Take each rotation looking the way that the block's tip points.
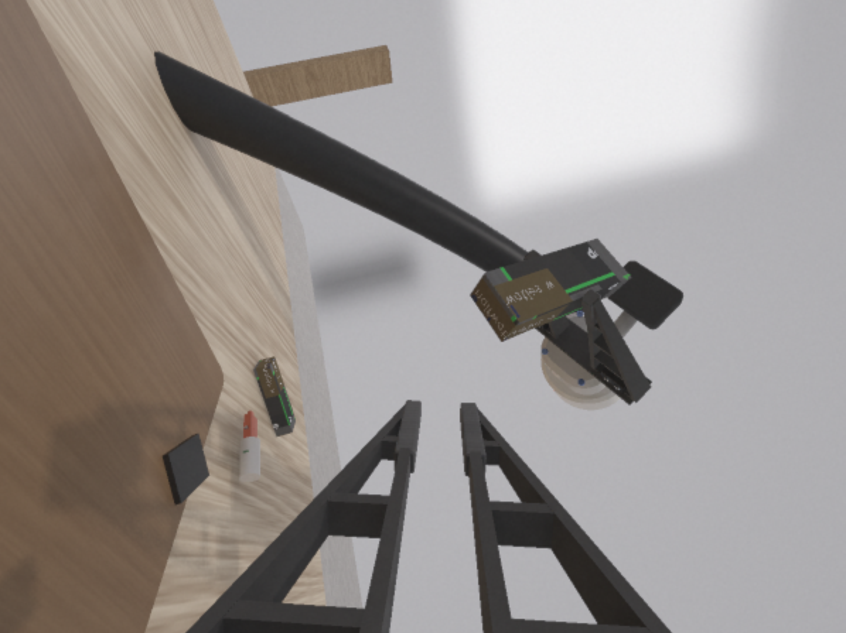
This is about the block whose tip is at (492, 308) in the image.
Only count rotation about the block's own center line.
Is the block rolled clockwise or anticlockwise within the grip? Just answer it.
anticlockwise
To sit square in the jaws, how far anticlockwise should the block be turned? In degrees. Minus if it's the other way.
-16
